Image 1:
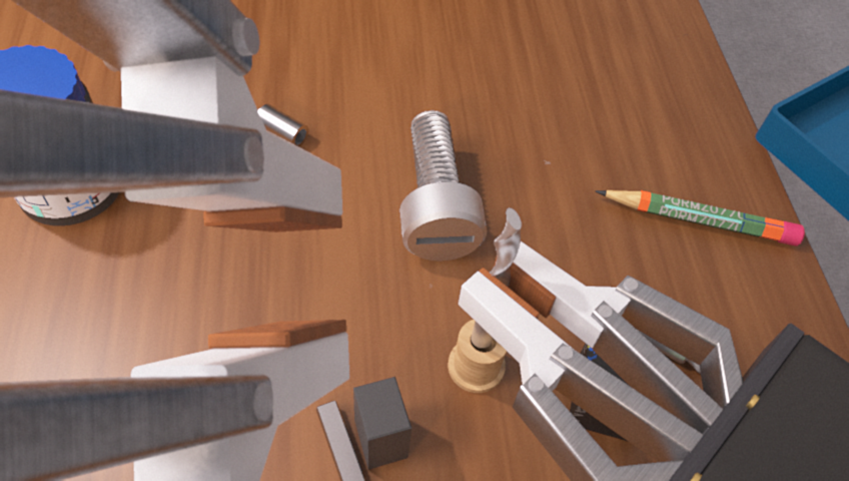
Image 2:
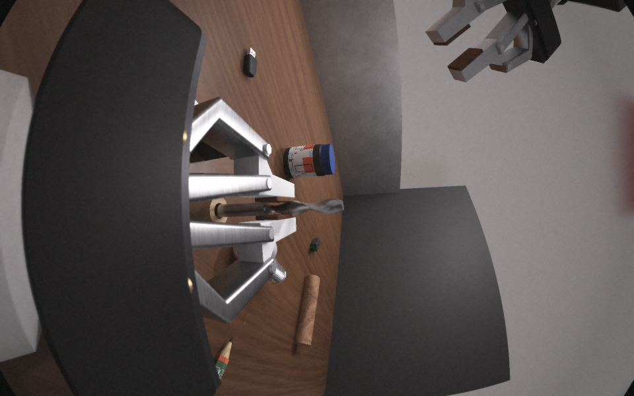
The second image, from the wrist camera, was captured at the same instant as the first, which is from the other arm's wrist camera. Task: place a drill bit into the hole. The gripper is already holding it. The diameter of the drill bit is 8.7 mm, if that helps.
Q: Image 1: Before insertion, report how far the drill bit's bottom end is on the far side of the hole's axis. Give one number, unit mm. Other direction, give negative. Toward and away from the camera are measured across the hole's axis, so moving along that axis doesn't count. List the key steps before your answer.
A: Image 1: leading end at (481, 339), hole at (483, 340)
Image 2: leading end at (220, 210), hole at (219, 211)
Let g be the gap along the axis, d the offset away from image 1's camera, and s the offset to the right in image 1
s ≈ -0.8 mm
In image 1 it looks 0.3 mm out along the axis: 0.47 g + 0.88 d = 0.3
In image 2 it looks 0.7 mm out along the axis: 0.78 g + 0.29 d - 0.55 s = 0.7
Solving: g = 0.3 mm, d = 0.2 mm
=> 0.2
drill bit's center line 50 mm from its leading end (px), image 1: (499, 273)
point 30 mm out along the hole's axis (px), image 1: (493, 303)
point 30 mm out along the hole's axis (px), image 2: (257, 209)
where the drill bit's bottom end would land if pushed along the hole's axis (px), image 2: (220, 210)
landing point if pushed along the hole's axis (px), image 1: (481, 339)
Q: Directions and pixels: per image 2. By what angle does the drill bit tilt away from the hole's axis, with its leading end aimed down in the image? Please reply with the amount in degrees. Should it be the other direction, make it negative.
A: 0
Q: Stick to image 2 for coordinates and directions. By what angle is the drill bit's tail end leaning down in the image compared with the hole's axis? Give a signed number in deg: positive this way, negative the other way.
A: 0
